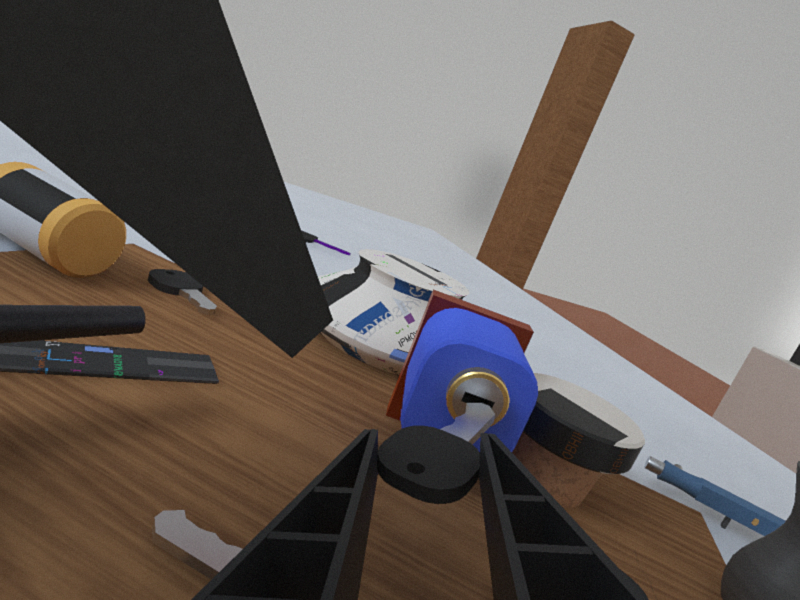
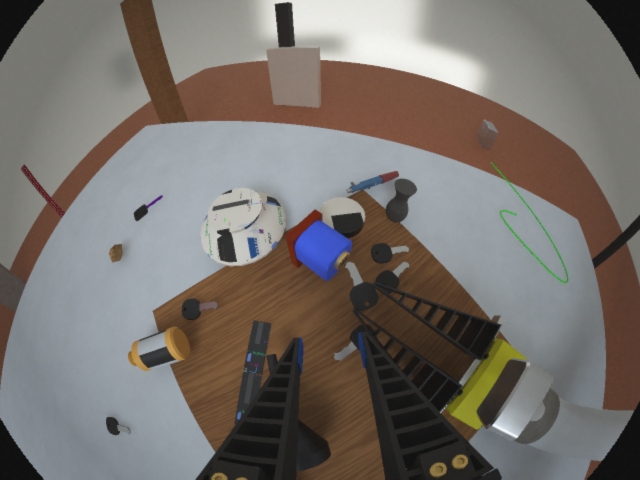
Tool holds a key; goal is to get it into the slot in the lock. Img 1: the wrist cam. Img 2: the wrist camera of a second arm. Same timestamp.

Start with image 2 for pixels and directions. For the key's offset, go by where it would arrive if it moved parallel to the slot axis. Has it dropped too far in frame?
No

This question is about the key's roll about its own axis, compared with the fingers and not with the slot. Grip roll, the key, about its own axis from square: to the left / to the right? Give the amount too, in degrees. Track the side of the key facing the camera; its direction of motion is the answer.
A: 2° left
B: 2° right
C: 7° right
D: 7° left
C

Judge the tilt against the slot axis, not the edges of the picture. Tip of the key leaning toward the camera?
No

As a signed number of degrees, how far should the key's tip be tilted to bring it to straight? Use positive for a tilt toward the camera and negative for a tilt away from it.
+3°

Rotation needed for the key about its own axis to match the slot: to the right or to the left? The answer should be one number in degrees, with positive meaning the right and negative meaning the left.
13

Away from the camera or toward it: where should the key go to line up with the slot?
Toward it

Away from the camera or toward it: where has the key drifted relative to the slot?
Away from it

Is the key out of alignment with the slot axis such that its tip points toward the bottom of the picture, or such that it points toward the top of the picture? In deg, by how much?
28° up
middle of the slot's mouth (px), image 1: (477, 401)
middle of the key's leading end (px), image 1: (484, 408)
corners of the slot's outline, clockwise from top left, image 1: (465, 391), (494, 402), (490, 411), (460, 401)
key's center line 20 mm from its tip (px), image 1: (451, 440)
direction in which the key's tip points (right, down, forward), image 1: [0.53, -0.21, 0.82]
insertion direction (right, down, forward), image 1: [0.06, -0.25, 0.97]
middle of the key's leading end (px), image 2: (348, 262)
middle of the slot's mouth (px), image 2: (343, 261)
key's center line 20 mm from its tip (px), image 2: (358, 284)
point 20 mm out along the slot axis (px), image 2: (363, 275)
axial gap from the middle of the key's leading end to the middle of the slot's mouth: 3.2 mm
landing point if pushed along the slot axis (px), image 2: (345, 260)
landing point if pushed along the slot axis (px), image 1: (483, 403)

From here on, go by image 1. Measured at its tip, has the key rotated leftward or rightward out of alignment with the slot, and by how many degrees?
Rightward, 28°

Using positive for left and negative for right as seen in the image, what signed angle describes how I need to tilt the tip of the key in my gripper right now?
28°

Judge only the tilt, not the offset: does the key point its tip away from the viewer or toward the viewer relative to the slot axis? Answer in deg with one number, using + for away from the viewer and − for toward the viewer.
7

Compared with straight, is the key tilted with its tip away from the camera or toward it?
It's tilted with its tip away from the camera.
